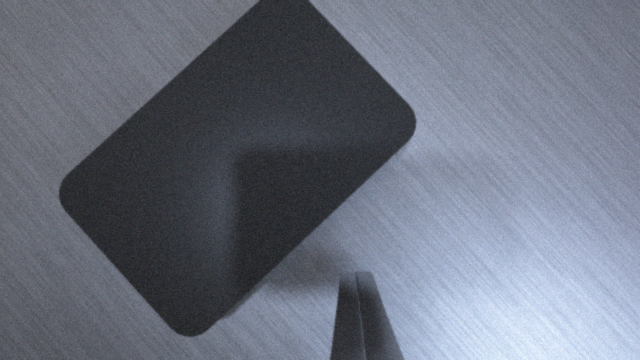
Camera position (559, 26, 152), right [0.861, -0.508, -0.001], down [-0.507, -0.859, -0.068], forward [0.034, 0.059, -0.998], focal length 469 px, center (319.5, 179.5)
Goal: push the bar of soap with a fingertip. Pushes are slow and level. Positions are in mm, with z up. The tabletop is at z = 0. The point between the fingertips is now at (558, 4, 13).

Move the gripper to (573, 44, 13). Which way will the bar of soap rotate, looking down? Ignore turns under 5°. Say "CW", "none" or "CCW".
CCW
